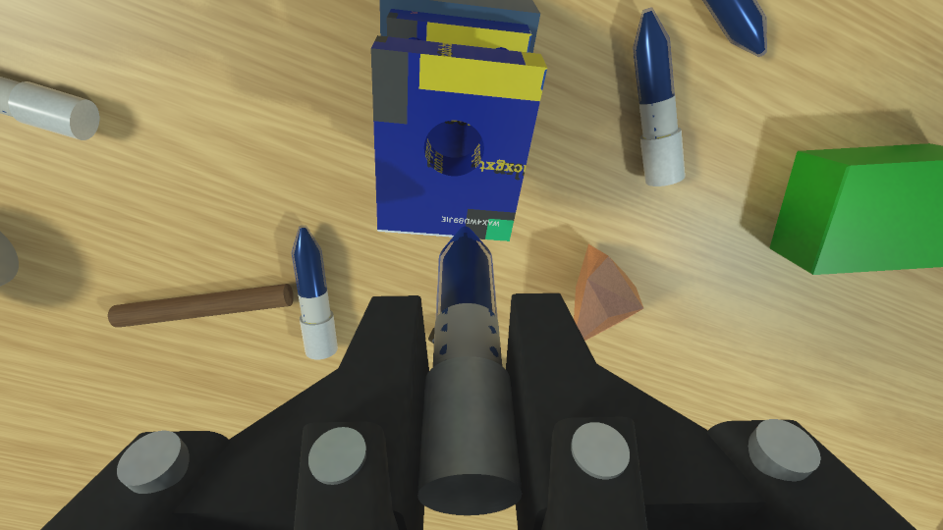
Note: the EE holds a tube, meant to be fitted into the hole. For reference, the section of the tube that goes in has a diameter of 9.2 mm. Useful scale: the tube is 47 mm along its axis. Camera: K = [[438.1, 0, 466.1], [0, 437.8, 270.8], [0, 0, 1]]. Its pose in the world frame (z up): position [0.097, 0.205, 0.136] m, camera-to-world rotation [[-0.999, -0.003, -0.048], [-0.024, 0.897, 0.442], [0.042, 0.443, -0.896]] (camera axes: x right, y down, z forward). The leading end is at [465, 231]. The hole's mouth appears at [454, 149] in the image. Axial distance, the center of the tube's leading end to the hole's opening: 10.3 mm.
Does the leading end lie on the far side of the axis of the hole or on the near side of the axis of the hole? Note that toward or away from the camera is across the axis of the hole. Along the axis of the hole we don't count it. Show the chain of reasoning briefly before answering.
Leading end at [465, 231], hole at [454, 149]
Gap along the axis ≈ 10.3 mm
Pushed straight in, it lands at [464, 200]
Its miss has a component of 51.2 px to the far side
Scale that way ≈ 4.55 px/mm
Offset = 51.2 / 4.55 = 11.3 mm
So: Far side

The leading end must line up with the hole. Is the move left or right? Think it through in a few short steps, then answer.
Leading end at [465, 231], hole at [454, 149]
Gap along the axis ≈ 10.3 mm
Pushed straight in, it lands at [464, 200]
Its miss has a component of 10.2 px right
Scale that way ≈ 5.13 px/mm
Offset = 10.2 / 5.13 = 2.0 mm
So: Left

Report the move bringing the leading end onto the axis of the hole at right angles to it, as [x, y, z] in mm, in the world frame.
[2.3, -10.8, 3.0]

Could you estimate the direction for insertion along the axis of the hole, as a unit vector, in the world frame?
[-0.02, -0.27, -0.96]

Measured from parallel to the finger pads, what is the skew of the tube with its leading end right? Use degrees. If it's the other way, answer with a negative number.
0

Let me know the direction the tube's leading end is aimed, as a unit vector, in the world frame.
[-0.02, -0.27, -0.96]

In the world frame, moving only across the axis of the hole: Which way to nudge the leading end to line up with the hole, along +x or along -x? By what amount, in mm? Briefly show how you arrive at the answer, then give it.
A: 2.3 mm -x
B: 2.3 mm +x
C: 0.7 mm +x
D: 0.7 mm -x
Move right ≈ -2.0 mm, along [-1.00, -0.02, 0.03]
Move to the far side ≈ -11.3 mm, along [-0.03, 0.96, -0.27]
x: -2.0 × -1.0 + -11.3 × -0.03 = 2.3 mm
So: B

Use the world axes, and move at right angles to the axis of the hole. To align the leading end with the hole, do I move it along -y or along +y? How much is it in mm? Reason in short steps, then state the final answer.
Move right ≈ -2.0 mm, along [-1.00, -0.02, 0.03]
Move to the far side ≈ -11.3 mm, along [-0.03, 0.96, -0.27]
y: -2.0 × -0.02 + -11.3 × 0.96 = -10.8 mm
So: 10.8 mm -y

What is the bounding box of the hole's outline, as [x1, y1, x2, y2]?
[424, 120, 484, 176]

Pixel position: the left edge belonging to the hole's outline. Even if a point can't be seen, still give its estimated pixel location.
[424, 149]

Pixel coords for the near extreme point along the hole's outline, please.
[453, 120]

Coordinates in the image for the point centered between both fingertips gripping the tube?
[467, 347]

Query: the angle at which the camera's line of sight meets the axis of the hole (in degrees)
26

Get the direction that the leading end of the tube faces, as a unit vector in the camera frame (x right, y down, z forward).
[-0.01, -0.67, 0.74]

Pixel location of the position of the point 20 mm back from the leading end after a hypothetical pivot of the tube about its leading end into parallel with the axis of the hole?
[466, 310]
